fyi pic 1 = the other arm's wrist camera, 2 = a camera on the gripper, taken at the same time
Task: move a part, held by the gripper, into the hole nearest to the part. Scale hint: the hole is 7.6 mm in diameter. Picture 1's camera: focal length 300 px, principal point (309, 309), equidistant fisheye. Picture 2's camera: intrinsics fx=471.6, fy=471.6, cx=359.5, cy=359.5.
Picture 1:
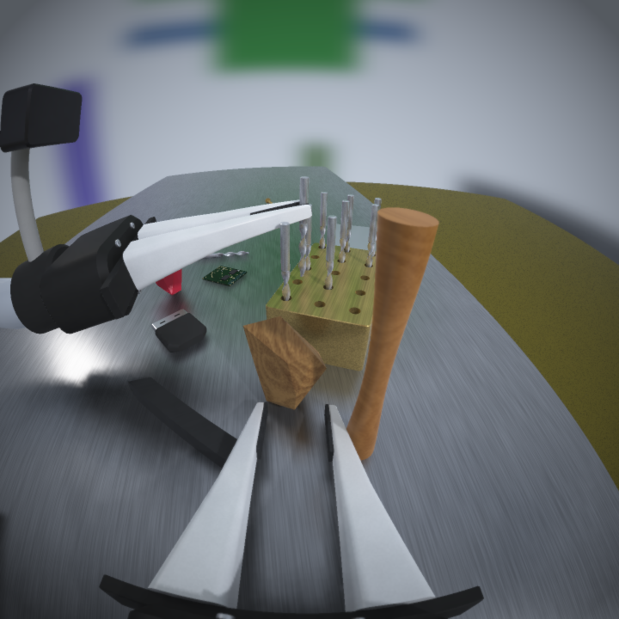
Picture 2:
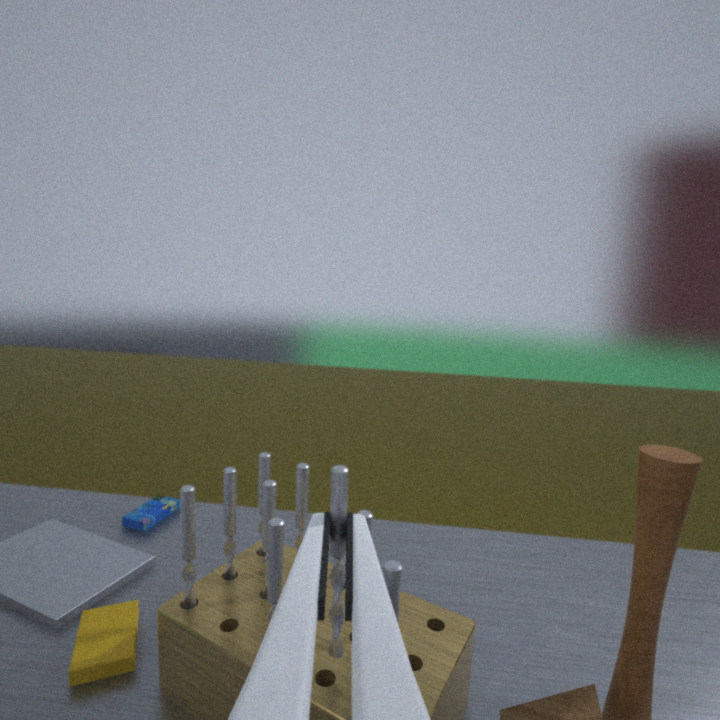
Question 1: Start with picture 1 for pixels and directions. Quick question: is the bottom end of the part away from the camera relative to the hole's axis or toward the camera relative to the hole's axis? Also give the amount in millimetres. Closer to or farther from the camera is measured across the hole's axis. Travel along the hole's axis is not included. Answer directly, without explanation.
Toward, 2.6 mm
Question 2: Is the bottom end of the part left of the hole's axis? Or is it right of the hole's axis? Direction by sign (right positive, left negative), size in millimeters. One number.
3.4
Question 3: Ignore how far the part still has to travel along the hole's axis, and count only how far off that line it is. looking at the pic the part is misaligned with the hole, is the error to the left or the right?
to the right
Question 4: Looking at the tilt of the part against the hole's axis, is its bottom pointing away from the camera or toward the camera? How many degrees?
Toward, 1.1°
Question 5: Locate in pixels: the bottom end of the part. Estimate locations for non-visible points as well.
(302, 275)
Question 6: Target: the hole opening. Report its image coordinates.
(297, 281)
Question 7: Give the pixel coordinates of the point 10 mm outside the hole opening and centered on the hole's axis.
(297, 270)
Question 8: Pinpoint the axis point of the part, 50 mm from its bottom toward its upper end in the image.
(303, 208)
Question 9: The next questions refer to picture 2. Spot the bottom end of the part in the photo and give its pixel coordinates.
(335, 654)
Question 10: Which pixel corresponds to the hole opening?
(325, 678)
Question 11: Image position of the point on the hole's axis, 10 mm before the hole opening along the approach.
(326, 653)
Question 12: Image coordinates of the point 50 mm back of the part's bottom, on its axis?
(338, 526)
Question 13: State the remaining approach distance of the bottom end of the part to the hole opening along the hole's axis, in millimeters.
7.0 mm
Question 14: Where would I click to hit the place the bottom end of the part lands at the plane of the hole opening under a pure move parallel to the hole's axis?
(334, 671)
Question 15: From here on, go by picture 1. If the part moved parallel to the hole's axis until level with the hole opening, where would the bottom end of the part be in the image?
(302, 283)
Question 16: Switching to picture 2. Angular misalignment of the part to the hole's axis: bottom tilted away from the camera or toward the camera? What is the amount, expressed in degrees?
Toward, 0.9°
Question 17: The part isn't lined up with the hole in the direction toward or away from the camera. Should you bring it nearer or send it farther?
Nearer
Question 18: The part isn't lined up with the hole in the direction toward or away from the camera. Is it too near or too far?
Too far
